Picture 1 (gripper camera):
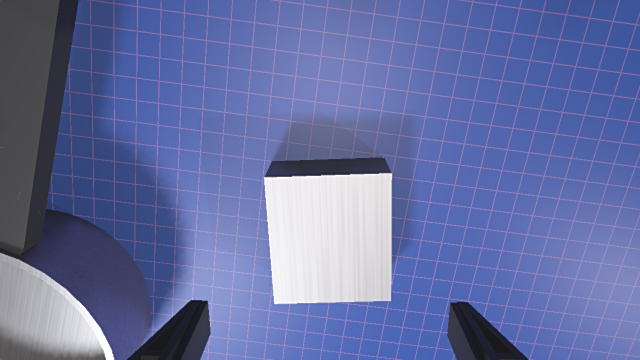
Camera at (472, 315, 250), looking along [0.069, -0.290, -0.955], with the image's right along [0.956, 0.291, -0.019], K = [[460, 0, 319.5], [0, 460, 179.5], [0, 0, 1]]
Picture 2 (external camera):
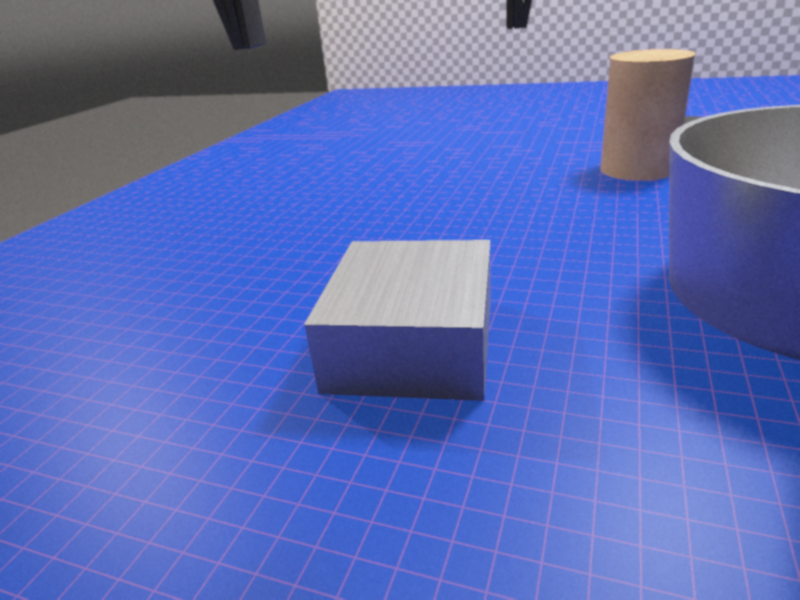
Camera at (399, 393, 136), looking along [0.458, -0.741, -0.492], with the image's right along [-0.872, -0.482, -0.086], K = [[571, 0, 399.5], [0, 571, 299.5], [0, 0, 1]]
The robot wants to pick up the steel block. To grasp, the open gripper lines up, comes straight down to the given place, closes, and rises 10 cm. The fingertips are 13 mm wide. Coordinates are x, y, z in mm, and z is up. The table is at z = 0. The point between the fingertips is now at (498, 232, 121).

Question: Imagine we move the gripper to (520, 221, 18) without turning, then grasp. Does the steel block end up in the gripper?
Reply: No.

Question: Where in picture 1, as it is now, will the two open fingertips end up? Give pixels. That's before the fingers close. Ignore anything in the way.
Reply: (290, 235) and (431, 235)

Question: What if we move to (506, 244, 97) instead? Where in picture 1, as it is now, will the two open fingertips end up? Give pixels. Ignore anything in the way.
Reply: (255, 257) and (466, 258)

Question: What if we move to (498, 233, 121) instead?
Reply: (210, 313) and (449, 315)

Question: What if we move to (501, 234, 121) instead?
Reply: (222, 313) and (461, 315)
